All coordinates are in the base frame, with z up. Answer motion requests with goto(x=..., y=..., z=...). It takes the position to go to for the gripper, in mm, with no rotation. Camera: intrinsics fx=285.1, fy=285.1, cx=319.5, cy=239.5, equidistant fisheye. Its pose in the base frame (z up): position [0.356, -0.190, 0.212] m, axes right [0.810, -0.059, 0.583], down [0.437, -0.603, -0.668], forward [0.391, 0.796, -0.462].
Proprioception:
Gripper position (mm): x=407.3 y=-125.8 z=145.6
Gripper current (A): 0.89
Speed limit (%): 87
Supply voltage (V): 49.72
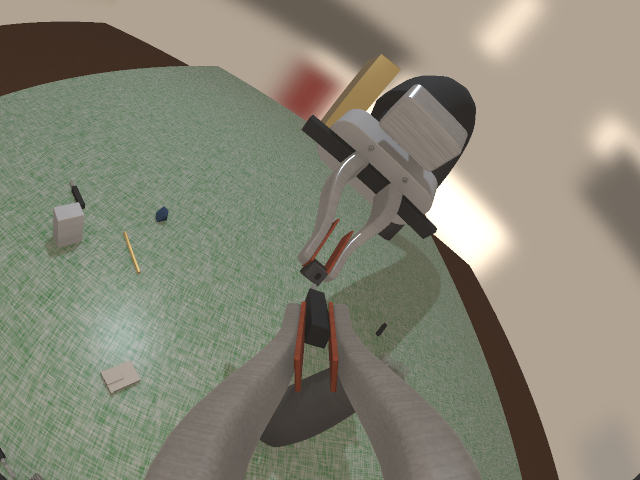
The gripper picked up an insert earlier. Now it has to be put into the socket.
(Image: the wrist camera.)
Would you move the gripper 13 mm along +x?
goto(x=420.3, y=-125.8, z=145.6)
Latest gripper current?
0.89 A
